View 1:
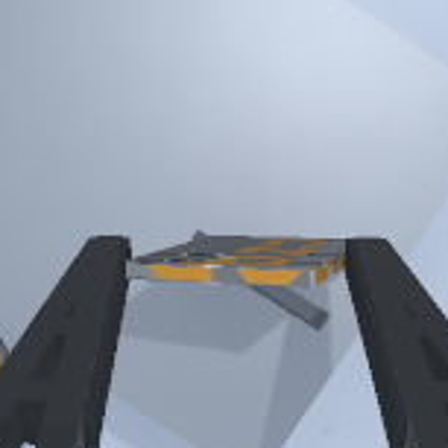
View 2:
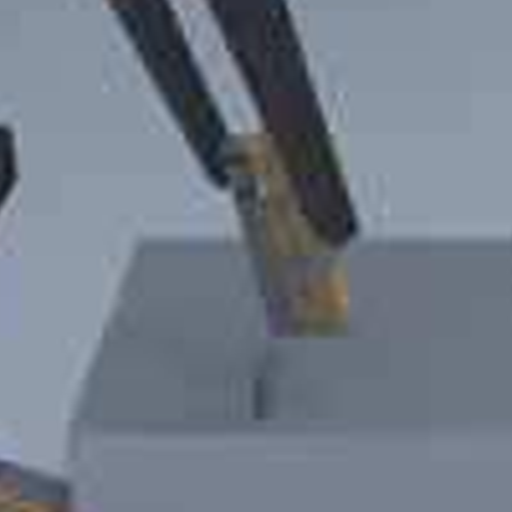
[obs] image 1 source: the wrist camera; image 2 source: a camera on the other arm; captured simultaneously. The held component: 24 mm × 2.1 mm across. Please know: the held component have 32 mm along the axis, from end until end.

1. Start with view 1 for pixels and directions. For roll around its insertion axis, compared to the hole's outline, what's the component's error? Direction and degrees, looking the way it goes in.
Counterclockwise 33°
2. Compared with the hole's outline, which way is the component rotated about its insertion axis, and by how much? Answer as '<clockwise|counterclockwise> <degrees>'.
counterclockwise 33
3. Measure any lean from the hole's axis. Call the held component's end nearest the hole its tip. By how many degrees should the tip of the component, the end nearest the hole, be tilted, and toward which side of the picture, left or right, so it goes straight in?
20° to the left
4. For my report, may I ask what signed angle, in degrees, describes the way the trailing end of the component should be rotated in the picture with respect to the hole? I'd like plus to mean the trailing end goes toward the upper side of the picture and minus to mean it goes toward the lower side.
+5°
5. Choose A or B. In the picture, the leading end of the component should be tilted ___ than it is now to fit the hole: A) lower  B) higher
A
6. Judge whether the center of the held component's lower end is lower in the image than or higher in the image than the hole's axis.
Higher
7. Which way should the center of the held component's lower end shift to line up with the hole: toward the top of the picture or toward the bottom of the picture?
Down
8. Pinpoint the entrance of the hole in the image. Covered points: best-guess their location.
[259, 281]
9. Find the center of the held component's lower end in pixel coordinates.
[286, 244]
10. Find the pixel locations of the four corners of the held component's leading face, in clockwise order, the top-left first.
[211, 235], [365, 239], [365, 253], [212, 248]
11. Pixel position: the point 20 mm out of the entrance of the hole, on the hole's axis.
[265, 291]
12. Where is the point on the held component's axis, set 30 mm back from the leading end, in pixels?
[218, 272]
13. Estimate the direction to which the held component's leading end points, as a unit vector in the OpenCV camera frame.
[0.35, -0.12, 0.93]
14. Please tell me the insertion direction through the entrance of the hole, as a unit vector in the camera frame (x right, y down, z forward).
[0.01, -0.04, 1.00]
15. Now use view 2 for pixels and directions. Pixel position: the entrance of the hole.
[267, 380]
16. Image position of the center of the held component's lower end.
[313, 334]
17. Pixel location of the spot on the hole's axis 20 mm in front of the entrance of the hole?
[263, 258]
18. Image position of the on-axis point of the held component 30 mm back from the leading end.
[260, 143]
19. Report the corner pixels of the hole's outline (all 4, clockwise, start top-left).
[261, 348], [280, 348], [274, 416], [252, 416]
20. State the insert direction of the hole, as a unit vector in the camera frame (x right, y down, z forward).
[-0.03, 0.96, 0.28]
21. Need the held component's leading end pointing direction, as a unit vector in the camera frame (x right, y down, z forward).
[0.25, 0.97, 0.06]
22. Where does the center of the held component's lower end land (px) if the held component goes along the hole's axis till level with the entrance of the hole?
[314, 380]
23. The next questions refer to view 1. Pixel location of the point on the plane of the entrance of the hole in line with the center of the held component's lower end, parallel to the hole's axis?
[283, 242]
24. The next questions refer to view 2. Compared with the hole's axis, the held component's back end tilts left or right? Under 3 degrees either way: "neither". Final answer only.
Left
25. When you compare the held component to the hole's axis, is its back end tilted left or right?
Left
